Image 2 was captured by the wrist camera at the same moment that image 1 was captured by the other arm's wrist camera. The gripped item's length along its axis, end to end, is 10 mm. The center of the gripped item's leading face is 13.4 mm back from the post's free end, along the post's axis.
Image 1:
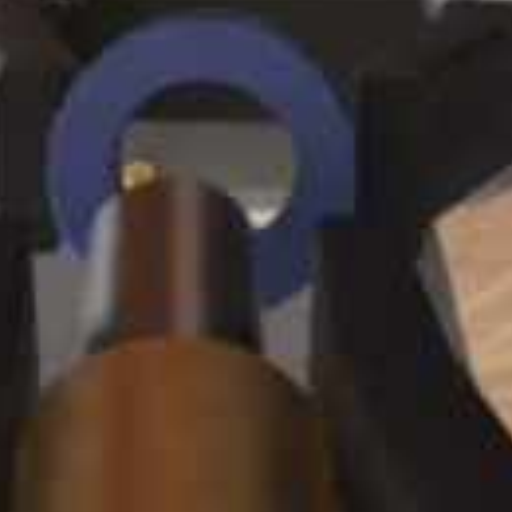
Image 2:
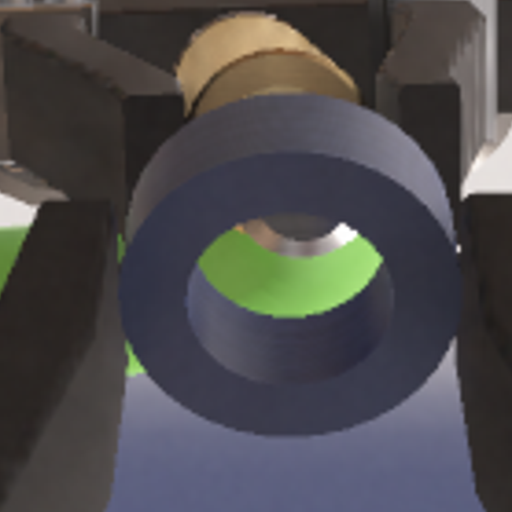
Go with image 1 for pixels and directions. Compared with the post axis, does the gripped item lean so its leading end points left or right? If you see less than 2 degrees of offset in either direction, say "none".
Left

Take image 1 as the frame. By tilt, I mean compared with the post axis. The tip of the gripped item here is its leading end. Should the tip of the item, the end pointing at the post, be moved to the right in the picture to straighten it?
Yes

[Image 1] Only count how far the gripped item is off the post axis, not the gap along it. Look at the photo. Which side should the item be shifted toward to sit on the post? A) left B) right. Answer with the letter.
A

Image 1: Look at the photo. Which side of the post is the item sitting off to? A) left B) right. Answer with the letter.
B
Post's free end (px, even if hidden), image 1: [172, 238]
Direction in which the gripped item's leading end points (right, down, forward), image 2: [0.01, -0.56, 0.83]
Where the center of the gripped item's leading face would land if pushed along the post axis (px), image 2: [277, 208]
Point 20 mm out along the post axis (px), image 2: [327, 232]
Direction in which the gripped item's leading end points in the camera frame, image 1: [-0.10, 0.24, -0.96]
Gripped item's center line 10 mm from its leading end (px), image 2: [290, 302]

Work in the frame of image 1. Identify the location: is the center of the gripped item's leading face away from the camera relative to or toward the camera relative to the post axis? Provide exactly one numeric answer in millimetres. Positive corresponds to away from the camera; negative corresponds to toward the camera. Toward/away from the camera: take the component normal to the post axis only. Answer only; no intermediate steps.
1.5

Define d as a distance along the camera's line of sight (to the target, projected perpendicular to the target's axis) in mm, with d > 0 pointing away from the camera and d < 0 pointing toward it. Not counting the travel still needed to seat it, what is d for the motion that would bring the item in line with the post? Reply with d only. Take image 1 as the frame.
-1.5
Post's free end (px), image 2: [304, 190]
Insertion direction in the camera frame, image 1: [-0.02, 0.56, -0.83]
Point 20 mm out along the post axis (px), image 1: [172, 123]

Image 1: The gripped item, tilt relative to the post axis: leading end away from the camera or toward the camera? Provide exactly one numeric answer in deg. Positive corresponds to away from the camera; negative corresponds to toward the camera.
-20.0

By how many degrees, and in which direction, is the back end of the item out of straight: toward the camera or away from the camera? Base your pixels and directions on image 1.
20.0°, away from the camera
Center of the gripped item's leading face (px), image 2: [289, 236]
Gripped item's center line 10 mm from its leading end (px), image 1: [208, 157]
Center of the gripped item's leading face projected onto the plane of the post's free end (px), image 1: [204, 254]
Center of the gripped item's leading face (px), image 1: [201, 174]

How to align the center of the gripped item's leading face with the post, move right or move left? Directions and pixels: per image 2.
Right

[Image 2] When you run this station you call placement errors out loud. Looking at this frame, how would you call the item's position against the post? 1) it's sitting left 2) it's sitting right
1

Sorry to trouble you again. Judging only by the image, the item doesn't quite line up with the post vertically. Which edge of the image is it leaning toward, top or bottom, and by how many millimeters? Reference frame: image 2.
Bottom, 1.6 mm

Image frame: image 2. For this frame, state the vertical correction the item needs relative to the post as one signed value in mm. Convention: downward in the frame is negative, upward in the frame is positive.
+1.6 mm
